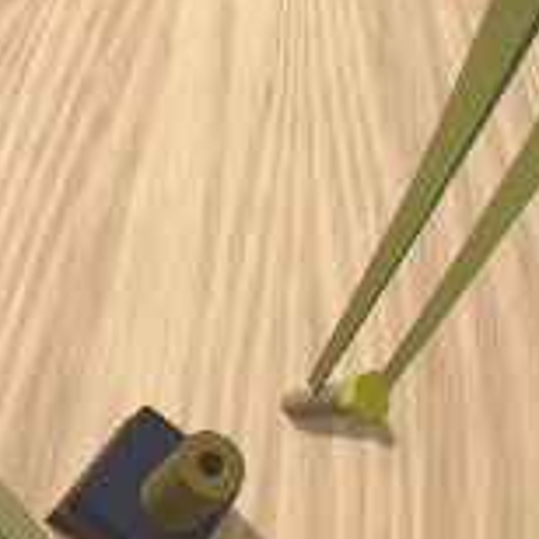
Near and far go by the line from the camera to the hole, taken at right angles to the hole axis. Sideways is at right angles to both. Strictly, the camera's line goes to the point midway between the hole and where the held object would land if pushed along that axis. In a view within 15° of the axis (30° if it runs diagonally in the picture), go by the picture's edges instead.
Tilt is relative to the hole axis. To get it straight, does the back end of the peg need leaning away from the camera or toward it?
Away from the camera
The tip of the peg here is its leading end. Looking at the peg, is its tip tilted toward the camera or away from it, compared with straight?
away
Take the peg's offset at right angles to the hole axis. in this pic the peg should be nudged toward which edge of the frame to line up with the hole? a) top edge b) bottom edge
a
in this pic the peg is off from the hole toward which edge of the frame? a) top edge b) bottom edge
b
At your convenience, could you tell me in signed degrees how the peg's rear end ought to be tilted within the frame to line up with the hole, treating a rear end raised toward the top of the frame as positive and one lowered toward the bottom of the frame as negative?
+16.8°
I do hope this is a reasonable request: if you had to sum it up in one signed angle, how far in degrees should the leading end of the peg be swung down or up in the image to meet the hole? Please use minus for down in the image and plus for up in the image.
-16.8°
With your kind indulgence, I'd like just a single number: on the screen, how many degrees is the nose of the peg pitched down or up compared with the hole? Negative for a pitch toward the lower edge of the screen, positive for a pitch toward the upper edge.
+16.8°
